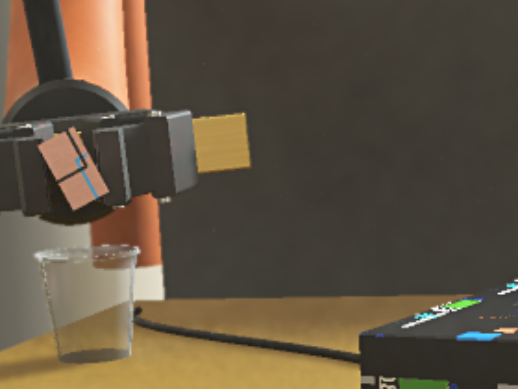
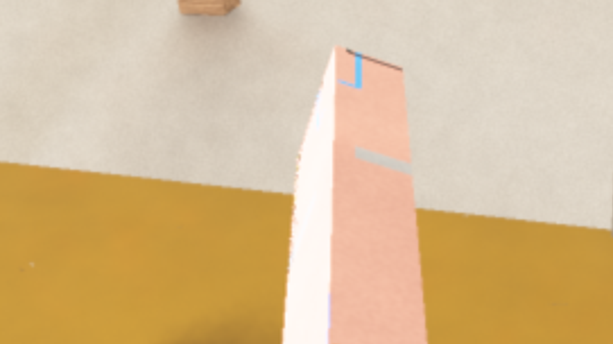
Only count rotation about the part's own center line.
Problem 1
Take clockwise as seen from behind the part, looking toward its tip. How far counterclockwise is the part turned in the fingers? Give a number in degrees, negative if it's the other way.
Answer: -21.7
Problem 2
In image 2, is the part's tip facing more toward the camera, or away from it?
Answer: away
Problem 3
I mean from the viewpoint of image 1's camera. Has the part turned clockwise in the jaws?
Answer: no
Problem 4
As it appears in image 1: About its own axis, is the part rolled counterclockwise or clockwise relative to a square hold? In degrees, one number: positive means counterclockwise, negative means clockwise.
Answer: 21.7
